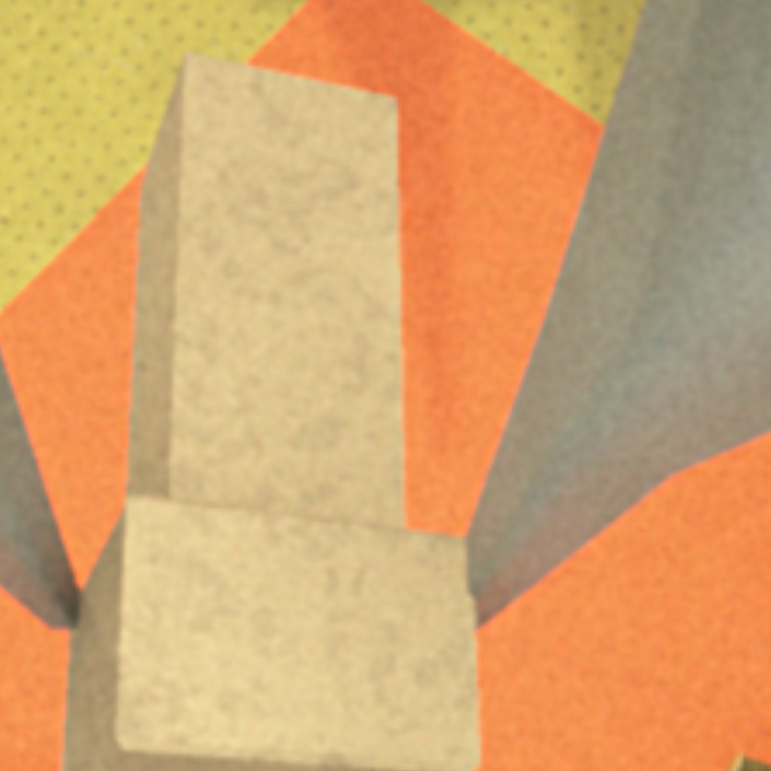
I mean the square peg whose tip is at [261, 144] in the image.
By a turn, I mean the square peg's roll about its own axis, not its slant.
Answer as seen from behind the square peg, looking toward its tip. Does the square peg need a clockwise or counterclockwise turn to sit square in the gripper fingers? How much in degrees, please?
16.5 degrees counterclockwise
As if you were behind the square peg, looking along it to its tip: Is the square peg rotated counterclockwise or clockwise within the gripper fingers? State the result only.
Clockwise
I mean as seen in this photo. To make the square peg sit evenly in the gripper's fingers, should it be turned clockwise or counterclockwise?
Counterclockwise
